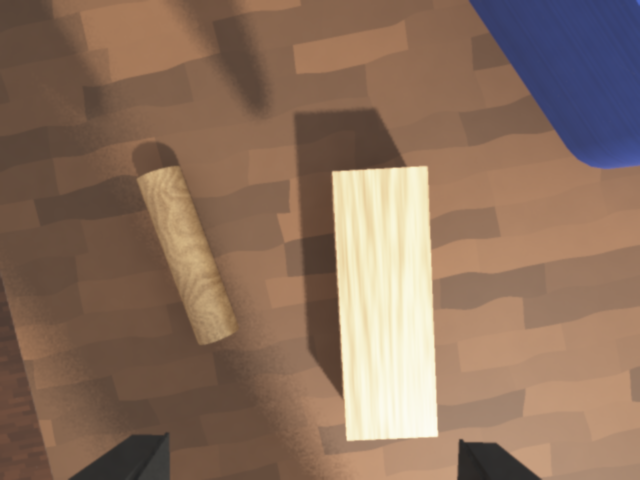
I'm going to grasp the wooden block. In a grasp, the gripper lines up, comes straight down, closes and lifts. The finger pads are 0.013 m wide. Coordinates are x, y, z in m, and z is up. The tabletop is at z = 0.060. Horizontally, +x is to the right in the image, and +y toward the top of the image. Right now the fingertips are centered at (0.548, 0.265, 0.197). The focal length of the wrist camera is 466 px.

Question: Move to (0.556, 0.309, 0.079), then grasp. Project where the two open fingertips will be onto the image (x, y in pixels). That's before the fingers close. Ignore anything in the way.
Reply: (270, 228) and (407, 231)

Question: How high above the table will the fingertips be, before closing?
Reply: 0.019 m

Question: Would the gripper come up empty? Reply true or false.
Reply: true
